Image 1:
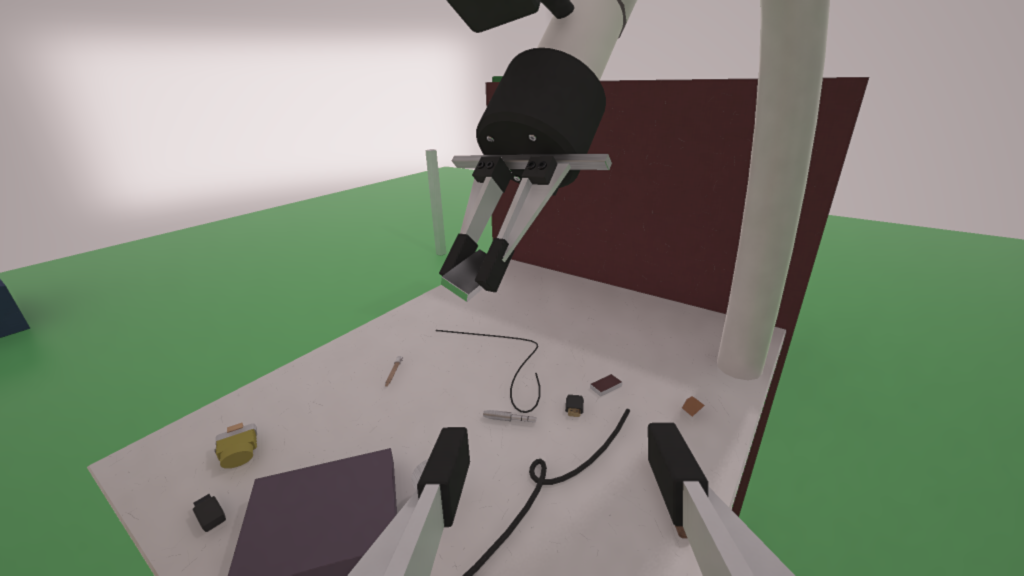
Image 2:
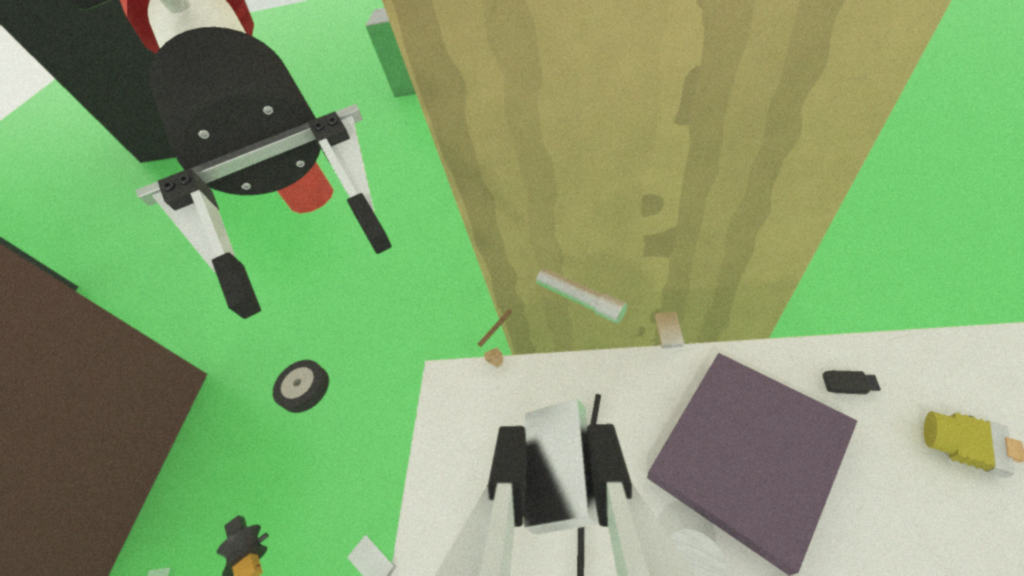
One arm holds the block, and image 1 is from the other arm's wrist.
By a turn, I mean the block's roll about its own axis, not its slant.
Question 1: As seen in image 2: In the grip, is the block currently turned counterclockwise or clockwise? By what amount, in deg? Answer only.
26 deg counterclockwise
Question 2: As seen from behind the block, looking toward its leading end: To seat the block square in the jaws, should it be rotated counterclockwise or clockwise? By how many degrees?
26 deg clockwise
